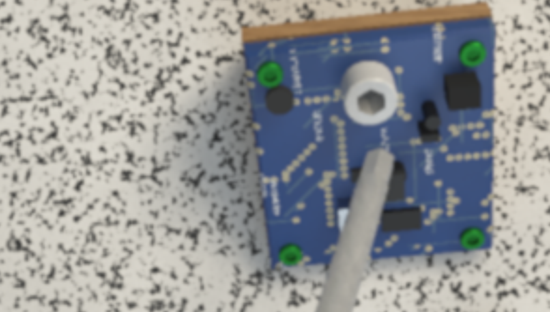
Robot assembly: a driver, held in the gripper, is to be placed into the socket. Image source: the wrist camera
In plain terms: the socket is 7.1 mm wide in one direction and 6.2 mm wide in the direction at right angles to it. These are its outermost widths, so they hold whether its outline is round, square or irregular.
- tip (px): [380, 159]
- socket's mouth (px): [371, 102]
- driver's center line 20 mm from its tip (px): [363, 214]
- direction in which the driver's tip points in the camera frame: [0.28, -0.53, 0.80]
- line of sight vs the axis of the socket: 31°
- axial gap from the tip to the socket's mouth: 18.2 mm
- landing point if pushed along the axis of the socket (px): [371, 115]
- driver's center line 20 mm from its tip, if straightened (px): [392, 214]

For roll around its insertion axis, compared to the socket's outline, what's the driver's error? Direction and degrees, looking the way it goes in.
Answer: Clockwise 7°

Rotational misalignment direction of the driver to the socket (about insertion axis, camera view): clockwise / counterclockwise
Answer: clockwise

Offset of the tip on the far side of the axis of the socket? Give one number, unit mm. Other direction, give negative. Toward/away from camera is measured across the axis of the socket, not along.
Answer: 3.3

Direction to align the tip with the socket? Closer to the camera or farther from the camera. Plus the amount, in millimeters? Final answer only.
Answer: 3.3 mm closer

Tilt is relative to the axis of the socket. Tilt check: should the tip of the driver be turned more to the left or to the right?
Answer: left

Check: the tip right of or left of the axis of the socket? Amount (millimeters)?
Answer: 0.6 mm left
